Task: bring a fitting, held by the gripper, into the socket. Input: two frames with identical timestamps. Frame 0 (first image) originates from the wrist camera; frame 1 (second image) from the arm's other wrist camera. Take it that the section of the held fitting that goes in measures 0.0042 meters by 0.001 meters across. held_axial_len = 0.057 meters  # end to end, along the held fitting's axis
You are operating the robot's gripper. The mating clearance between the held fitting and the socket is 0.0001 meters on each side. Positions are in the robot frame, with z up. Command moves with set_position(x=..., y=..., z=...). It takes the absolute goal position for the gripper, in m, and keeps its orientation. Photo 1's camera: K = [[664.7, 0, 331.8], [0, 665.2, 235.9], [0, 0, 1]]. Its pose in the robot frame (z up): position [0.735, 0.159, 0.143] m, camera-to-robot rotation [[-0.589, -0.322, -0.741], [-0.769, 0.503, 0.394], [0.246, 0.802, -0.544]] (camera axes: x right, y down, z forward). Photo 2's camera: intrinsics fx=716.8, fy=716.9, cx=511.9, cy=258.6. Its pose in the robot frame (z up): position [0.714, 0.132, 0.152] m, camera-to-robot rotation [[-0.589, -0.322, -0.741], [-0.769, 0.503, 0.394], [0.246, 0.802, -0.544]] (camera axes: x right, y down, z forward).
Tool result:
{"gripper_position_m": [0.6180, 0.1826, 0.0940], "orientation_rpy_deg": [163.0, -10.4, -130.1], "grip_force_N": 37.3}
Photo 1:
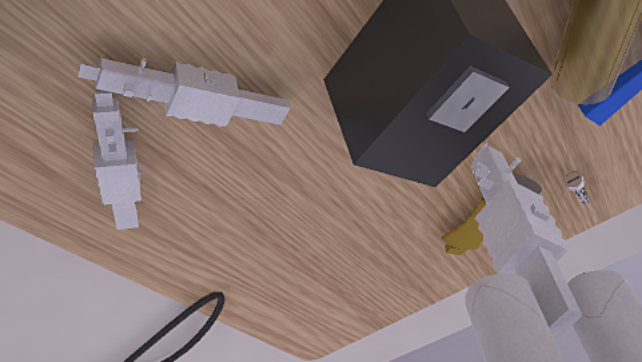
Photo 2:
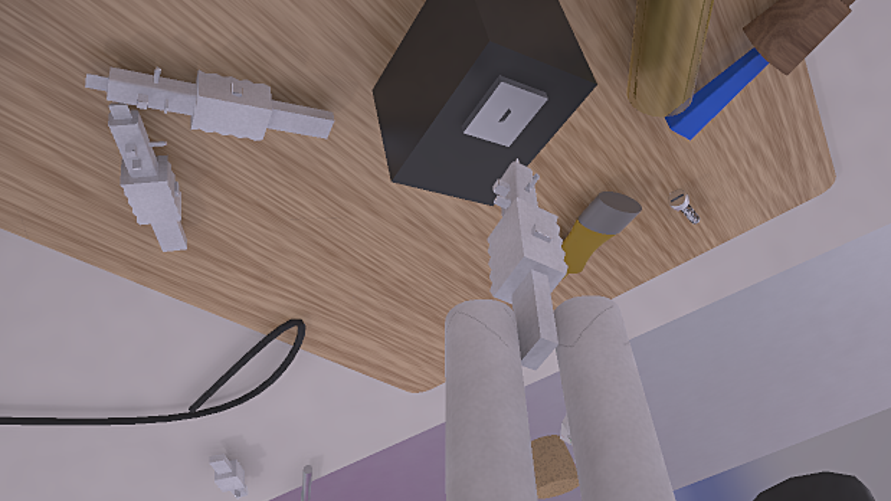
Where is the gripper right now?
[0.6180, 0.1826, 0.0940]
